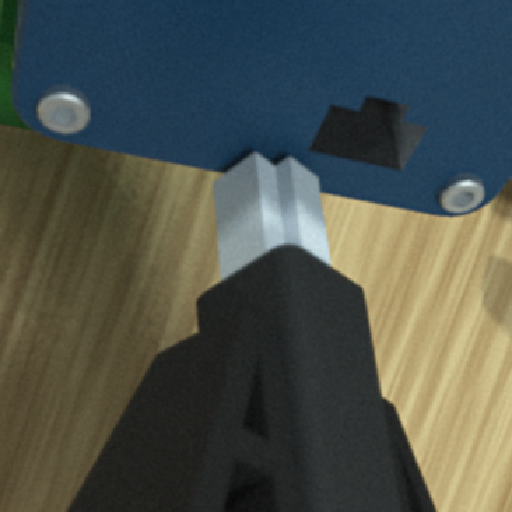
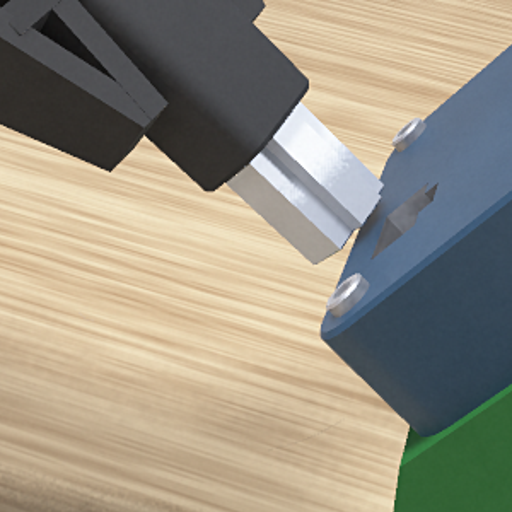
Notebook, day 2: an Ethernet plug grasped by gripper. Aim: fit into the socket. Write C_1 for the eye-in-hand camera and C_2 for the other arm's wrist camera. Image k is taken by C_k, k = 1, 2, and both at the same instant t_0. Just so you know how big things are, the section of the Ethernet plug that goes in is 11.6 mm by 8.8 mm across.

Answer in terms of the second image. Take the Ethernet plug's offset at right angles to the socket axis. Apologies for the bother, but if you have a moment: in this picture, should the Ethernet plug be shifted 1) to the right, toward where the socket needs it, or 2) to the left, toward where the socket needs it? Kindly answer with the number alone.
1
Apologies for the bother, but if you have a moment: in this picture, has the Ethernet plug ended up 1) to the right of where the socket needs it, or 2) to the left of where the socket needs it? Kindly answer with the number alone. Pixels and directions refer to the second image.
2
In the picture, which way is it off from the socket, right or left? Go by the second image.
left
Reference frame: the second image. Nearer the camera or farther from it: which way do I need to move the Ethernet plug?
Nearer the camera.
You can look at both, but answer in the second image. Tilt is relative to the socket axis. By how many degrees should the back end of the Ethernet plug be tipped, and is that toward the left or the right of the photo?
2.3°, toward the right.
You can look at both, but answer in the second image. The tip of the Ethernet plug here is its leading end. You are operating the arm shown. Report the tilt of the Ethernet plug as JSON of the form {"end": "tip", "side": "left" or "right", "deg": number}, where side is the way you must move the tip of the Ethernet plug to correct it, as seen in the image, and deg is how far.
{"end": "tip", "side": "left", "deg": 2.3}
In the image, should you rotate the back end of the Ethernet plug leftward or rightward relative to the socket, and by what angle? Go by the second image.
Rightward, 2.3°
